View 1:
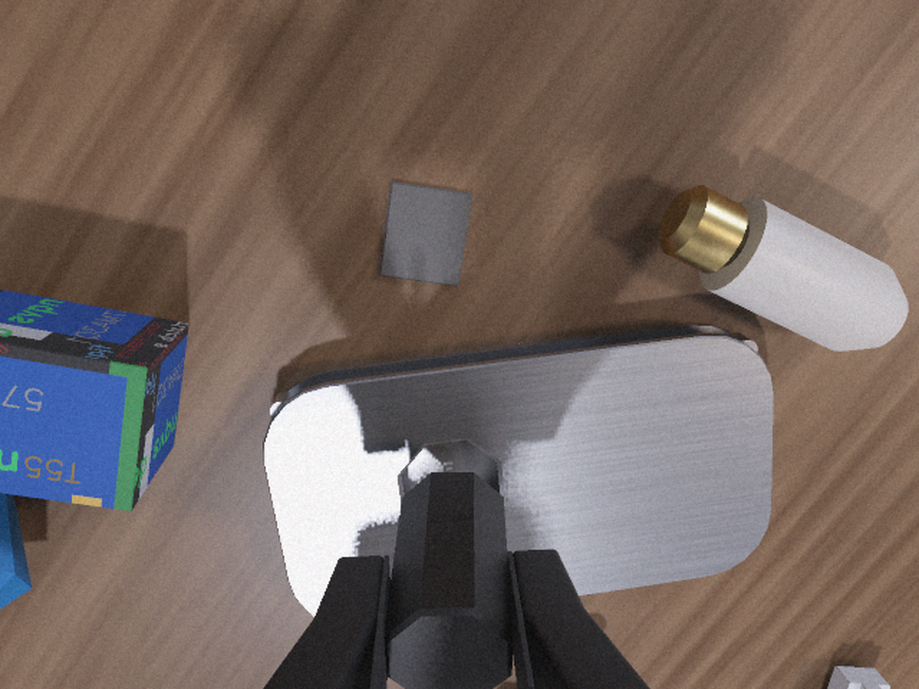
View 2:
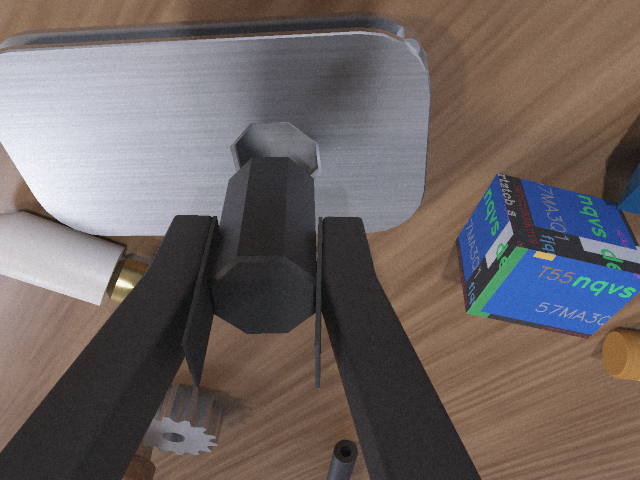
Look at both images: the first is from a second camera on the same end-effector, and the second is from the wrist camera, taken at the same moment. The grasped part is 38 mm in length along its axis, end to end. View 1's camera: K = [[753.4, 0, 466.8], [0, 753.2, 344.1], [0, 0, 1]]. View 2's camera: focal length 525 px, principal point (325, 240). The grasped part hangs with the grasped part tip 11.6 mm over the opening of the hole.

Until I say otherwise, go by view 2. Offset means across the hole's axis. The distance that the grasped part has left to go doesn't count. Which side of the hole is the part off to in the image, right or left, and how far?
Right, 1 mm
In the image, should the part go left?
Yes
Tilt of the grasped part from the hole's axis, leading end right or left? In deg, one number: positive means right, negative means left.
-4
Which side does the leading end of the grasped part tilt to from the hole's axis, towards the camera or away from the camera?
away
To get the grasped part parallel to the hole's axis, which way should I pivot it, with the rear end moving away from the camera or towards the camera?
away
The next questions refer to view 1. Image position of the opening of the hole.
(451, 488)
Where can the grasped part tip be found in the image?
(453, 511)
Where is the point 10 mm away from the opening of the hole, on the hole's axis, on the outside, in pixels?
(455, 511)
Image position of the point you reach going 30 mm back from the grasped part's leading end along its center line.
(449, 623)
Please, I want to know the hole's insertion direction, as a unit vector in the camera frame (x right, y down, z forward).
[-0.10, -0.30, 0.95]
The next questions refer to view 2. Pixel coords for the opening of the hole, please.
(276, 160)
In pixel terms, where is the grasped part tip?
(272, 192)
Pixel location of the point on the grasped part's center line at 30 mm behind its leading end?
(266, 273)
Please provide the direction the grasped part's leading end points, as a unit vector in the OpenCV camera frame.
[-0.03, -0.61, 0.79]
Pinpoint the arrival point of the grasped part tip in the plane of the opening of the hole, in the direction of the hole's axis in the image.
(278, 163)
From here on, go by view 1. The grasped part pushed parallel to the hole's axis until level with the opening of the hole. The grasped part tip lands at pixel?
(449, 484)
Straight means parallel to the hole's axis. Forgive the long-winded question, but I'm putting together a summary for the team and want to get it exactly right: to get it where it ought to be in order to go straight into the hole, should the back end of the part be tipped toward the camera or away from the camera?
Toward
